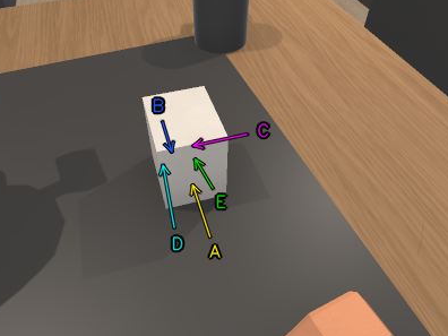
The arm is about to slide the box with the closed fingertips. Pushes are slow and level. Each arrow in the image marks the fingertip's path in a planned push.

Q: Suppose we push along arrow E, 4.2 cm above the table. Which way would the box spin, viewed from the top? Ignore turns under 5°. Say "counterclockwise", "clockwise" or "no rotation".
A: no rotation
